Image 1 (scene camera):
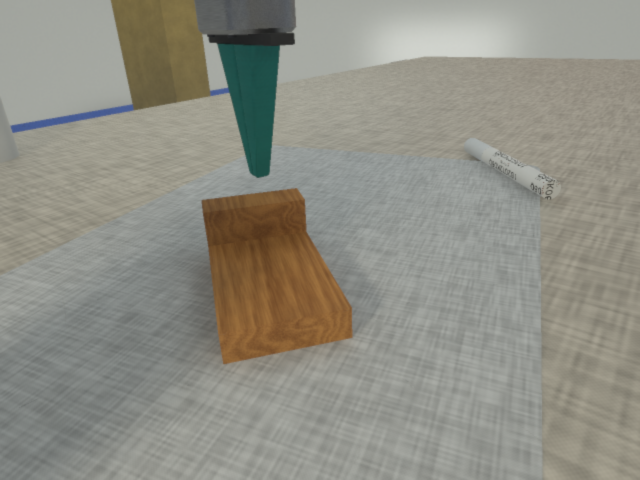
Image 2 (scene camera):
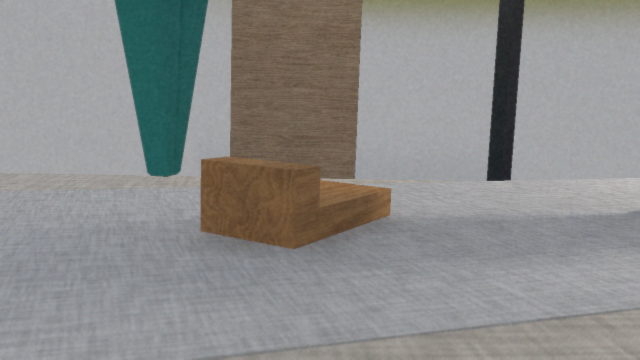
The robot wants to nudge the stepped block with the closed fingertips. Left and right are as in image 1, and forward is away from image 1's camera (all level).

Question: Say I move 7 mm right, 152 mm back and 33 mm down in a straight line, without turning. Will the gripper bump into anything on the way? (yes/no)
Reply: yes
